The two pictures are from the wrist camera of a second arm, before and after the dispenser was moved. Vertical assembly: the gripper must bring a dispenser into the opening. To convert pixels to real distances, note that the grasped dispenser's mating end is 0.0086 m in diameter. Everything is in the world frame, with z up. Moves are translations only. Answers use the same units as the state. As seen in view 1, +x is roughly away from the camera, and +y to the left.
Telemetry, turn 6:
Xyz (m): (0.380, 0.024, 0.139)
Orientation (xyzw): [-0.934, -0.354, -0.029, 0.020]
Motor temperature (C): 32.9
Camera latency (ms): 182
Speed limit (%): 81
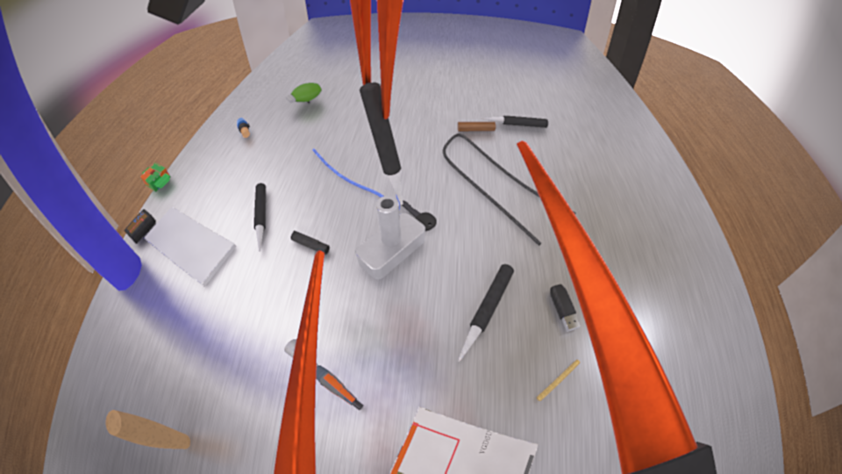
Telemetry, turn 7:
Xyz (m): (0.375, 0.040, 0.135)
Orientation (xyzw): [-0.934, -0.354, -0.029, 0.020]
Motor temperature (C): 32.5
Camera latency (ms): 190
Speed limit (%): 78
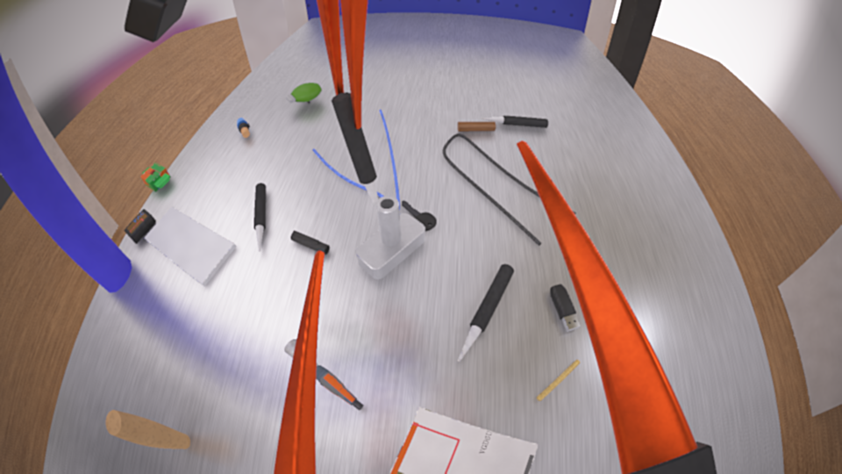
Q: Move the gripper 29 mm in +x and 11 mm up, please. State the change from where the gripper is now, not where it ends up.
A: (0.029, 0.000, 0.011)
